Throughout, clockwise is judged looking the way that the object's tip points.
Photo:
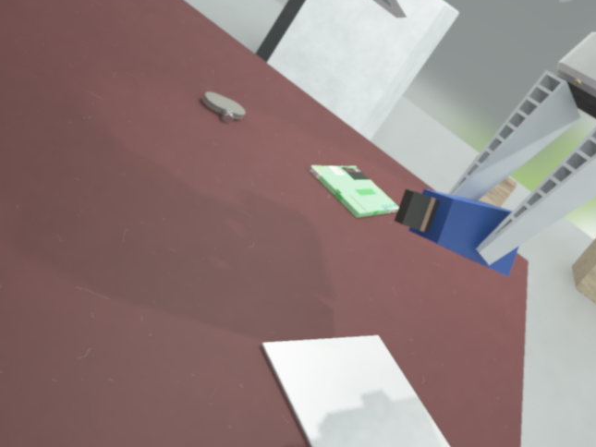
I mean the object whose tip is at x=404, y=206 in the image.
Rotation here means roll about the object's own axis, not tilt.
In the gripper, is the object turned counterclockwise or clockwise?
Clockwise

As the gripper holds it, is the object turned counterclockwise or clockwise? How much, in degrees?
Clockwise, 19.2°
